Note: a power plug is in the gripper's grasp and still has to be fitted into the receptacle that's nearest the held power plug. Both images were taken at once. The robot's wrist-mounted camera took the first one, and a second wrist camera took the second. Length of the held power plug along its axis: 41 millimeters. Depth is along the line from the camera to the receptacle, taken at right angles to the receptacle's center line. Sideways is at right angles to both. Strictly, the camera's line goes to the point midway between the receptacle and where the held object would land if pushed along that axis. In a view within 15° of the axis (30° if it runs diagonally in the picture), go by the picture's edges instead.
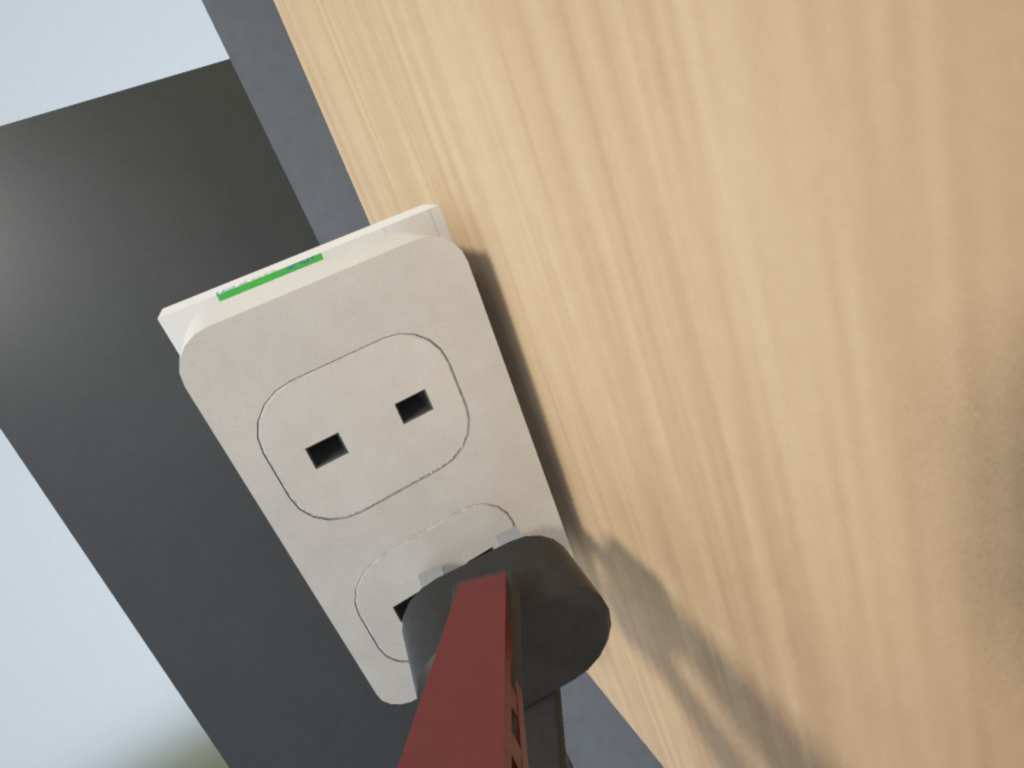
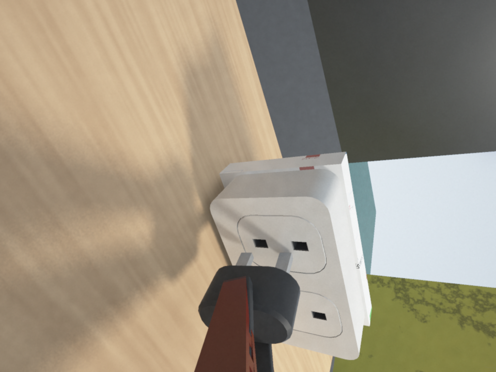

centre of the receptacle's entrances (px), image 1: (447, 583)
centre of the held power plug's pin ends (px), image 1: (469, 554)
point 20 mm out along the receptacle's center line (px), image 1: (476, 630)
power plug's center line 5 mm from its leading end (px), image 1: (474, 565)
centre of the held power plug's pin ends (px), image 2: (266, 254)
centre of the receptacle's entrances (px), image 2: (279, 244)
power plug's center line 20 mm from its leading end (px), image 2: (255, 284)
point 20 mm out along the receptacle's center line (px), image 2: (264, 273)
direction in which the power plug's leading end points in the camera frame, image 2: [0.31, -0.52, 0.79]
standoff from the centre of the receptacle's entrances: 1.8 mm
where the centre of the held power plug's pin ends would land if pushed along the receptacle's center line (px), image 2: (267, 252)
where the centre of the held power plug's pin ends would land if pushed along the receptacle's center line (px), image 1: (467, 551)
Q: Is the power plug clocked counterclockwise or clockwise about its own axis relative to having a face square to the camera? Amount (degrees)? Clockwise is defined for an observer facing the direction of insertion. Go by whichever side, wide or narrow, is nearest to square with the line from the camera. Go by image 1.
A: clockwise, 1 degree
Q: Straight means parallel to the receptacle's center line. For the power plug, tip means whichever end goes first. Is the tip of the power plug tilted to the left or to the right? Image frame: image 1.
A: The tip is tilted to the right.
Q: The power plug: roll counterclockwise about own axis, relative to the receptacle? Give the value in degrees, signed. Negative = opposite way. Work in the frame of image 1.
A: -1
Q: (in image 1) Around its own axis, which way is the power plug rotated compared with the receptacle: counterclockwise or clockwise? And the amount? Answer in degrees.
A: clockwise, 1 degree
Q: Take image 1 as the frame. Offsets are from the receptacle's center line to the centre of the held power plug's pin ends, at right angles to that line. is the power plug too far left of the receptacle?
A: no
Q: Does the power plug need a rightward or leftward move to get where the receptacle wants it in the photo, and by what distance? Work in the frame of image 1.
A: Leftward, 8.8 mm
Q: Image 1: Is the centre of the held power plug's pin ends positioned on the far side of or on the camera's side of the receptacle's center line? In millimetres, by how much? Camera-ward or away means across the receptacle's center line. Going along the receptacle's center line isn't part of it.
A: camera's side, 5.0 mm
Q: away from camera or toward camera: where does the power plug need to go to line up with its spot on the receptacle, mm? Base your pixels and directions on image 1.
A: away from camera, 5.0 mm
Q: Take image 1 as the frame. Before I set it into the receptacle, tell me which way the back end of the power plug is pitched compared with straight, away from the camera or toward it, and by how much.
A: Toward the camera by 3°
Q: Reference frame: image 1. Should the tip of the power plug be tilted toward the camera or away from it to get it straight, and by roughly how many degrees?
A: Toward the camera, 3°
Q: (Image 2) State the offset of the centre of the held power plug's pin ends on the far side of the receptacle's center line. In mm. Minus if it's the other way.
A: 9.6
